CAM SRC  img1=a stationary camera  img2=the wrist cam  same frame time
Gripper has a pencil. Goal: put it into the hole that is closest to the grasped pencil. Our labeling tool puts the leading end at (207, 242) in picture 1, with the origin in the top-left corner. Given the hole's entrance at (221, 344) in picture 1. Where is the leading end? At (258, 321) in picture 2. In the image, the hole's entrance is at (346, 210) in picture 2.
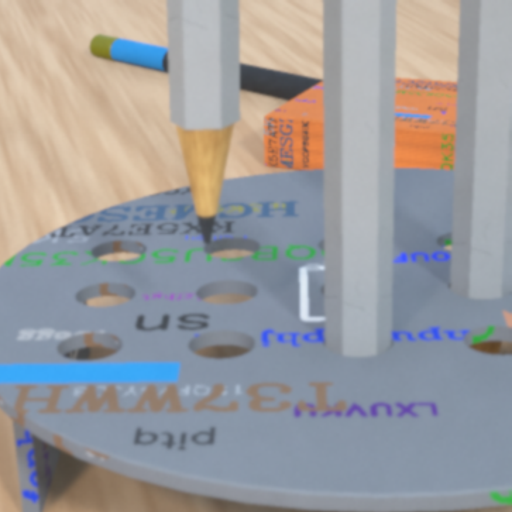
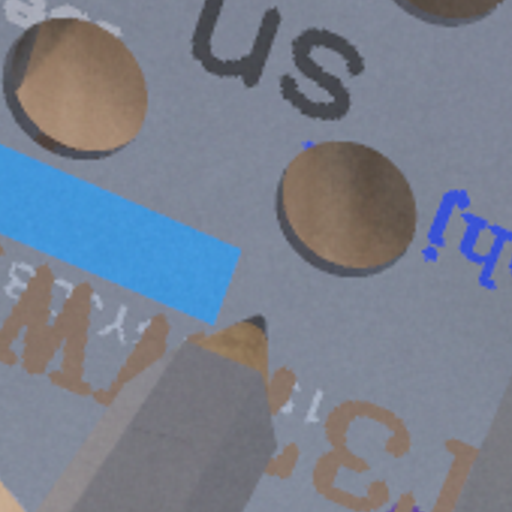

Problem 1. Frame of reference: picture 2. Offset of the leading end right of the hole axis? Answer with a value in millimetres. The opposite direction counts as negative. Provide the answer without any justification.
-2.9

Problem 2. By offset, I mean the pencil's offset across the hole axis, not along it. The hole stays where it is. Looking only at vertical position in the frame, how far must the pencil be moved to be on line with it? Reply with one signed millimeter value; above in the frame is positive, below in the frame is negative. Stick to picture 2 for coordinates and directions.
+2.7 mm

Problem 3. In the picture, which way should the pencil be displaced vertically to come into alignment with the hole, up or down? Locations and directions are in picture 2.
Up

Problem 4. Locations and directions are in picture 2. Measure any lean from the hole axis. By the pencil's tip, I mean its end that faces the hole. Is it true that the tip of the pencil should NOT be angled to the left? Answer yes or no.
yes

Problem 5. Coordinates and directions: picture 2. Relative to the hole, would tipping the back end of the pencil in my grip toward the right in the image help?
No
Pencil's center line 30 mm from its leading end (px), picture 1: (203, 54)
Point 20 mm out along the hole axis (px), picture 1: (217, 231)
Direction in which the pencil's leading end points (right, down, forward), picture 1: [0.06, 0.91, 0.41]
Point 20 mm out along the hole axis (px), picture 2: (292, 288)
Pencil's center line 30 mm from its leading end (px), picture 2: (167, 470)
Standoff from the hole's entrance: 19.6 mm
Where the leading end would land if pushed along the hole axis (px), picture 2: (313, 243)
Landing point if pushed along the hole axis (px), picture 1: (212, 353)
